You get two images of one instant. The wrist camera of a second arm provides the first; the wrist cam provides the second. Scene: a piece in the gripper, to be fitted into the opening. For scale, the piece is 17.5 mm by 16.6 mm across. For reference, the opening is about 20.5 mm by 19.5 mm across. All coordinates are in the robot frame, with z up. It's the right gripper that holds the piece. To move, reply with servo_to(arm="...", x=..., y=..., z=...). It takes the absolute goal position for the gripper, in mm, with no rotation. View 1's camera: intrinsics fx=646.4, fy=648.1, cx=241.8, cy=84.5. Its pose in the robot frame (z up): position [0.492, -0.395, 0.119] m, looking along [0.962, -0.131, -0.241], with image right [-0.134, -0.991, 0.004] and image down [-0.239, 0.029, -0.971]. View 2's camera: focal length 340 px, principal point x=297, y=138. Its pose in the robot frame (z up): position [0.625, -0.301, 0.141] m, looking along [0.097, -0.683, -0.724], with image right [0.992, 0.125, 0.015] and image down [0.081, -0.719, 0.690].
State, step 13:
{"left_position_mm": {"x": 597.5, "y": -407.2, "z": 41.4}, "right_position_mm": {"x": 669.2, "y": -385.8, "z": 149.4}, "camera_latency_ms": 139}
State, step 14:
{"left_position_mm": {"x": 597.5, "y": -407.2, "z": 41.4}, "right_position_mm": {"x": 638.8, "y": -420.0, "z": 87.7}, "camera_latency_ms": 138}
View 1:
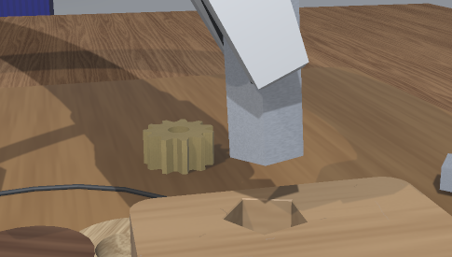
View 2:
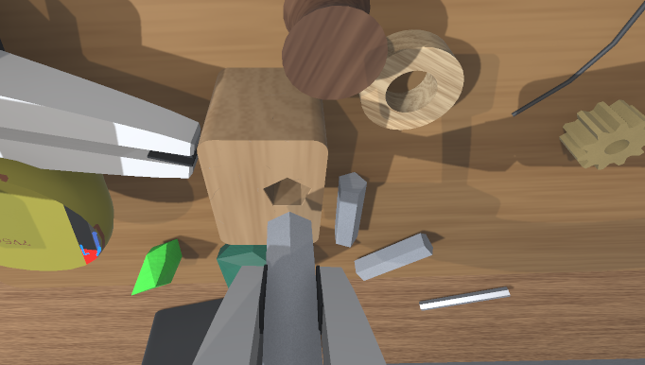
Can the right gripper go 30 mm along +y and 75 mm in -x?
servo_to(arm="right", x=563.8, y=-390.0, z=87.7)

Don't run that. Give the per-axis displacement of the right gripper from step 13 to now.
{"x": -30.4, "y": -34.2, "z": -61.7}

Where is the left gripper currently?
{"x": 597.5, "y": -407.2, "z": 41.4}
